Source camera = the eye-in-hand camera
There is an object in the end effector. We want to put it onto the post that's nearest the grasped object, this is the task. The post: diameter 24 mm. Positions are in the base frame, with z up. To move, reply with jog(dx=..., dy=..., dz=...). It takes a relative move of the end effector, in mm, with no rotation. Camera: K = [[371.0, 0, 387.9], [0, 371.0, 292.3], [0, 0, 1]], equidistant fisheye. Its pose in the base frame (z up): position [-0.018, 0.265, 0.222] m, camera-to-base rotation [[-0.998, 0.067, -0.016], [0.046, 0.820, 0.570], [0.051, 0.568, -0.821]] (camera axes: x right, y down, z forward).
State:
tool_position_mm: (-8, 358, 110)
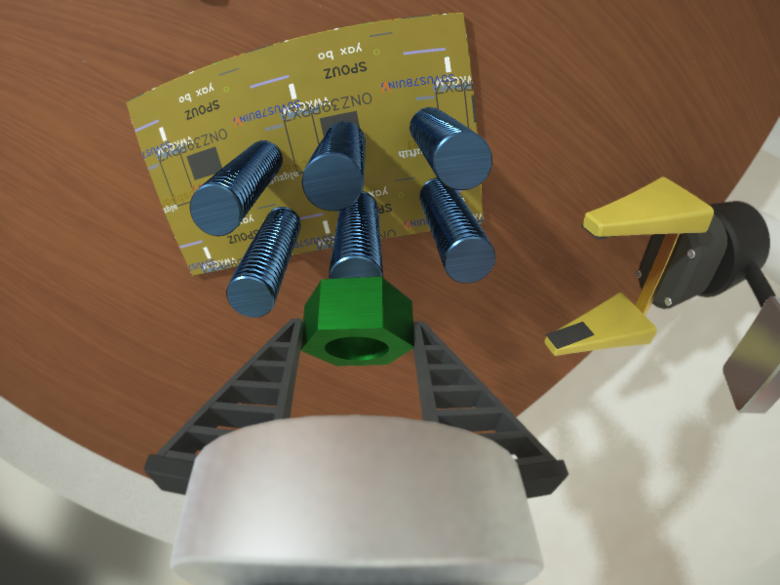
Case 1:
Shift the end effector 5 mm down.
jog(dx=0, dy=0, dz=-5)
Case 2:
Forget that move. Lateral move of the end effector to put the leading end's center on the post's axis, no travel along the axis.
jog(dx=1, dy=-4, dz=0)
